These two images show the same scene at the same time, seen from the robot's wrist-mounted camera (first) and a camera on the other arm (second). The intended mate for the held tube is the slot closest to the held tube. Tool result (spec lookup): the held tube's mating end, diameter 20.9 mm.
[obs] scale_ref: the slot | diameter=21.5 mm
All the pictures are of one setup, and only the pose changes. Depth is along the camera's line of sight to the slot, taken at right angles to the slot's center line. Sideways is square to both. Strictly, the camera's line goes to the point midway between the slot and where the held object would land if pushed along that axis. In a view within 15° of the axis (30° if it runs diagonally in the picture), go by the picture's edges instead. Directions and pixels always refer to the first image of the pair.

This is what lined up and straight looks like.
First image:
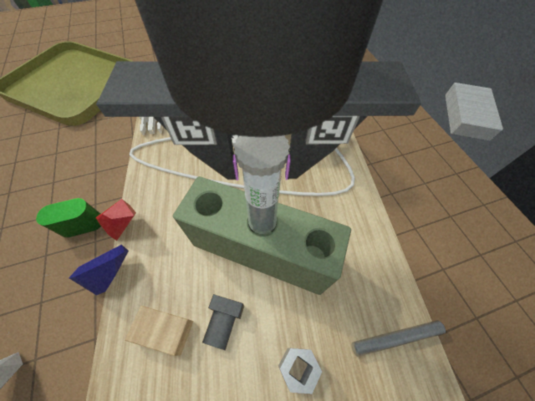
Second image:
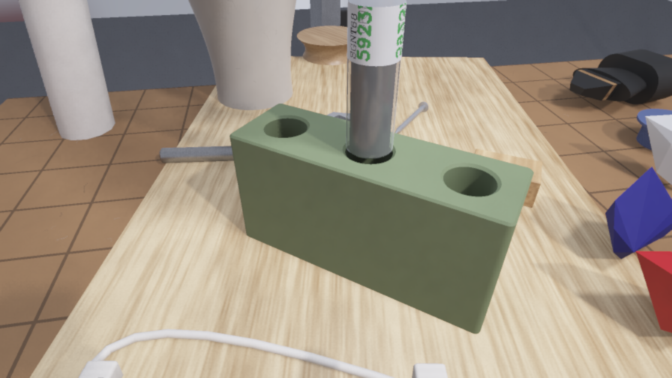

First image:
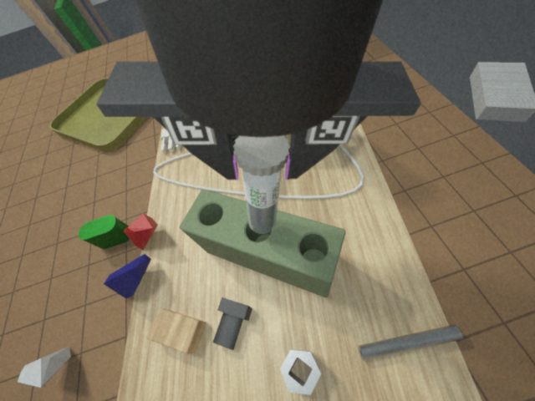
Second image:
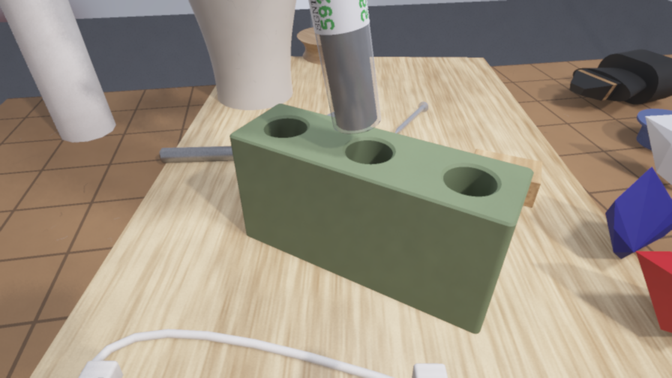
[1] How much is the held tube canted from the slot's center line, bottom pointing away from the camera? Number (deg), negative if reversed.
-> 4
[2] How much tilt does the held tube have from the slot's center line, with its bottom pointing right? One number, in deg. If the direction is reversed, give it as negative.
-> -9
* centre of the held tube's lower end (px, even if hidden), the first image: (262, 221)
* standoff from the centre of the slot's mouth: 12.7 mm

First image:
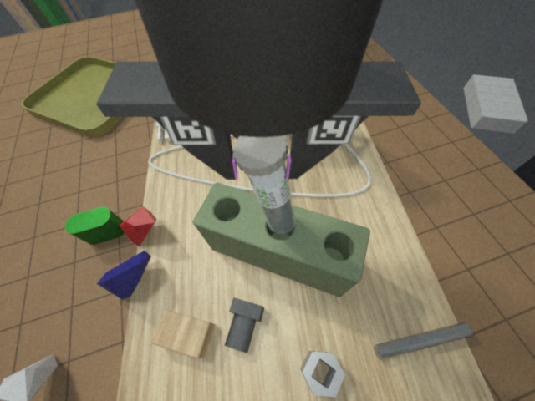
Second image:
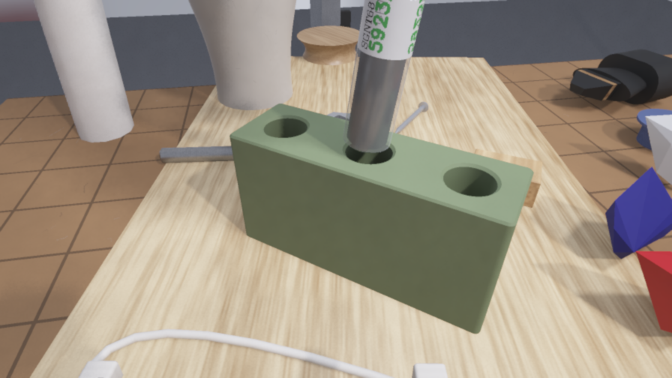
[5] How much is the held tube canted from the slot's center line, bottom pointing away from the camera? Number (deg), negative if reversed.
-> 0
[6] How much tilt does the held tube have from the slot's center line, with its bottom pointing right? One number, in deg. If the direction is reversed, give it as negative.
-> 7
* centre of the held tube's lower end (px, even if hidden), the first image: (281, 221)
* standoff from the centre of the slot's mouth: 5.1 mm
